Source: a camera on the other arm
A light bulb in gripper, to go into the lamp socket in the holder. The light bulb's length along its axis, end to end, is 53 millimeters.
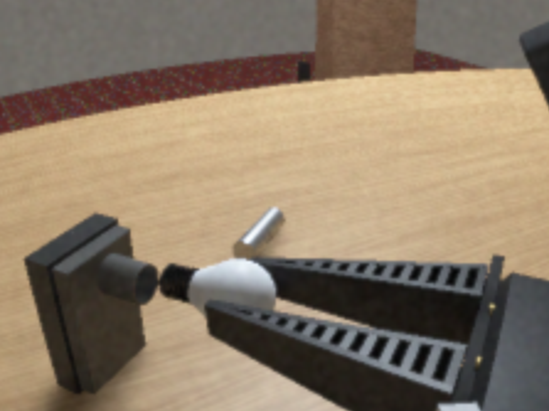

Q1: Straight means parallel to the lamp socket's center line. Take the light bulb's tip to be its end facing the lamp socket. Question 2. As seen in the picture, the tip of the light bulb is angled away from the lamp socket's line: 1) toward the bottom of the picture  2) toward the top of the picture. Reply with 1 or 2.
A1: 1

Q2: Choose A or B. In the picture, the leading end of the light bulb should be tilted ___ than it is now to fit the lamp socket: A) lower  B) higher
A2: B

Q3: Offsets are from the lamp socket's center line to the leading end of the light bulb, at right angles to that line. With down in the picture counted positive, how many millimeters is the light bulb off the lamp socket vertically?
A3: -5.1 mm

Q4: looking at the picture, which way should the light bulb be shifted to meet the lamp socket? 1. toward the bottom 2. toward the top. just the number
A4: 1

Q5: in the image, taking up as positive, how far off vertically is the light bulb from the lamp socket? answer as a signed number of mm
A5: +5.1 mm
